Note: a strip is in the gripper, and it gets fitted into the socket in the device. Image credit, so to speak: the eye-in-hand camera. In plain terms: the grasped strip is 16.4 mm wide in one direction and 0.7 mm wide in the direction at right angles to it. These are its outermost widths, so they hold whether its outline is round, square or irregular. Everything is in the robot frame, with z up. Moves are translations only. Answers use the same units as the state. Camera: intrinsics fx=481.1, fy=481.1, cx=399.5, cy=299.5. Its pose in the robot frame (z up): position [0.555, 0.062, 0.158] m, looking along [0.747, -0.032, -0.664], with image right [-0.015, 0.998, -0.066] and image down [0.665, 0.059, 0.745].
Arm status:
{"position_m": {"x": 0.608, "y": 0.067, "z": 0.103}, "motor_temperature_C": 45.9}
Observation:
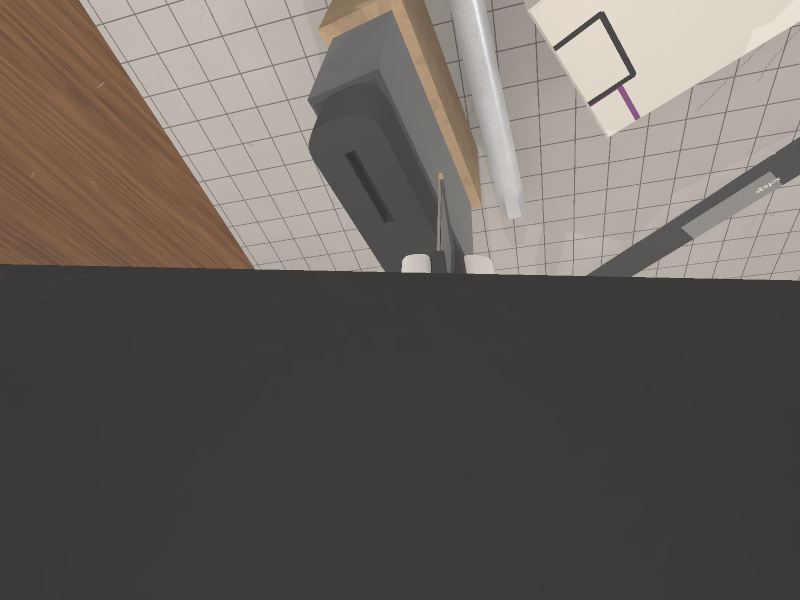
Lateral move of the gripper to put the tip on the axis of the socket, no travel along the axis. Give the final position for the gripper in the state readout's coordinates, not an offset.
{"x": 0.605, "y": 0.053, "z": 0.103}
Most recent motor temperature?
45.9 C
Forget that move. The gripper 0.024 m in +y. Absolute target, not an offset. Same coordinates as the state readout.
{"x": 0.608, "y": 0.091, "z": 0.103}
